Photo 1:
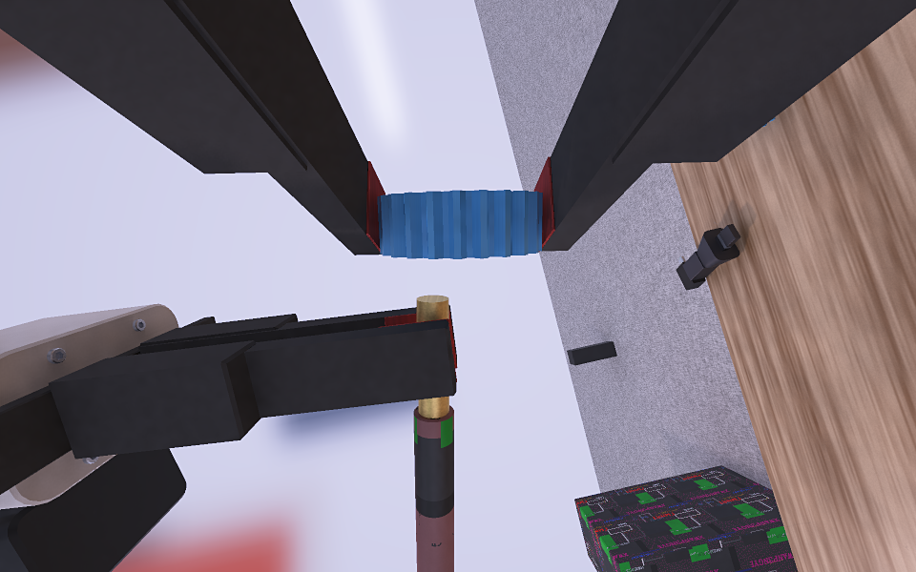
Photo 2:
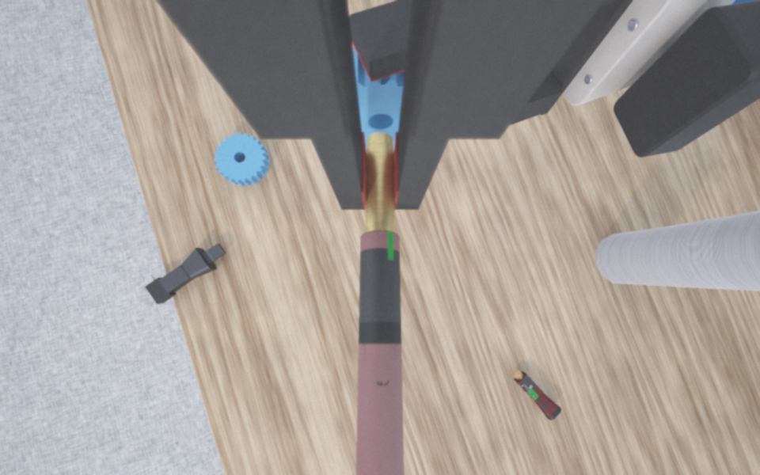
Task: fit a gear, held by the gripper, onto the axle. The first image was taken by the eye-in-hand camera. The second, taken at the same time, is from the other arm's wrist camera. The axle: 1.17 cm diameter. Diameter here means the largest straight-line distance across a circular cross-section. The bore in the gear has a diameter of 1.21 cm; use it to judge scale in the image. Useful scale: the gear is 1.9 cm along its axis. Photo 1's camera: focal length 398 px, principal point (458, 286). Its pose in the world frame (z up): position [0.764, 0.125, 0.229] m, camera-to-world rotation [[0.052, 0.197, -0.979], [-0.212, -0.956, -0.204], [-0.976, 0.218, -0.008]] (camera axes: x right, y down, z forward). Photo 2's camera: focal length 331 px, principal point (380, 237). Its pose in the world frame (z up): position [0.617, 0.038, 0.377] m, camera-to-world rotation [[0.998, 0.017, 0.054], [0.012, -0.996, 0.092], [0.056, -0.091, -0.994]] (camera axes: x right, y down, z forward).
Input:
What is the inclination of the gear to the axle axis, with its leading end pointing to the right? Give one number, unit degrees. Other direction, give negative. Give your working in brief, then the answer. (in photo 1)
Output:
Leading end at (460, 251)
10 mm back along its center line: (460, 222)
If it were straight, that would be at (461, 222)
The difference has a component of 0.7 px to the left
At about 2.9 px/mm, that's 0.7 / 2.9 = 0.2 mm
Its back end leans asin(0.2 / 10) = 1° that way, so its leading end points to the right
Final answer: 1
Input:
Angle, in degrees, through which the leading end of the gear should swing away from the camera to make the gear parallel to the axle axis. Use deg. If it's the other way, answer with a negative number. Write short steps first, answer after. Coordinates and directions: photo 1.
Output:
If it were straight, the gear would be seen about 84° from end-on
It's seen about 85° from end-on
Its back end leans 85 - 84 = 1° further from the camera, so its leading end points nearer to the camera
Final answer: 1
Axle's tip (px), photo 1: (432, 298)
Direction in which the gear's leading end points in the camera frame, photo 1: [0.02, 0.99, 0.17]
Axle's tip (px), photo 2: (379, 140)
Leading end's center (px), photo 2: (380, 121)
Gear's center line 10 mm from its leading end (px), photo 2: (380, 104)
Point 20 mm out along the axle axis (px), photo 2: (379, 102)
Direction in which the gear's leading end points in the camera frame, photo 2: [0.03, 0.96, -0.28]
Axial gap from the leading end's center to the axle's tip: 17.1 mm
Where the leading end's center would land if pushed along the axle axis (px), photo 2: (380, 153)
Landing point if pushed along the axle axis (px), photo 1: (460, 298)
